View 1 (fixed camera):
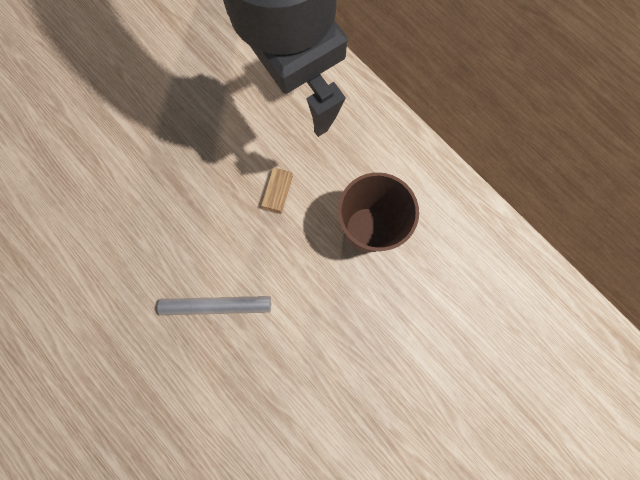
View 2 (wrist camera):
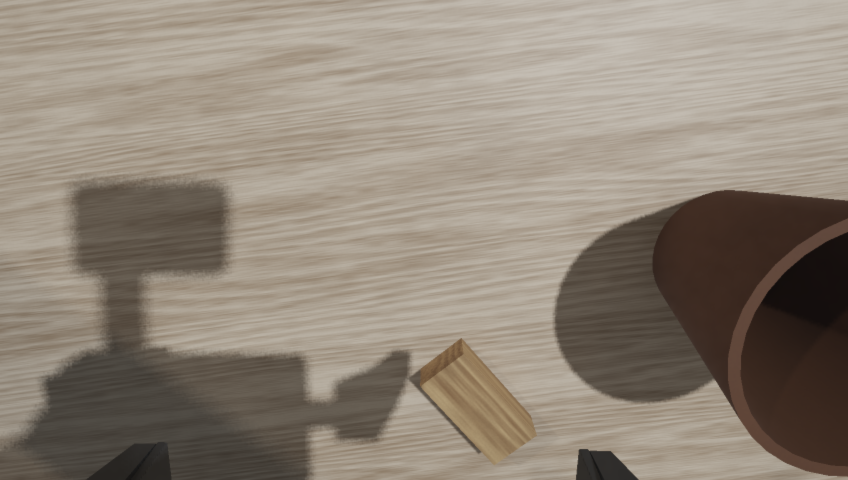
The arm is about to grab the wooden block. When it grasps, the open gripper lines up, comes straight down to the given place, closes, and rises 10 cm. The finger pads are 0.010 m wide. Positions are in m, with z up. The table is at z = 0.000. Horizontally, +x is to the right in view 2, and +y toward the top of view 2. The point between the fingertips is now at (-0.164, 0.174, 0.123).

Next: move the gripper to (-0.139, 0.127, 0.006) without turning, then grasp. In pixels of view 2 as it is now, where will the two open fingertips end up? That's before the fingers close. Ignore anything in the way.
(355, 383) and (558, 386)

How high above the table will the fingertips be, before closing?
0.006 m

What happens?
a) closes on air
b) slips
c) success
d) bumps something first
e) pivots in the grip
c
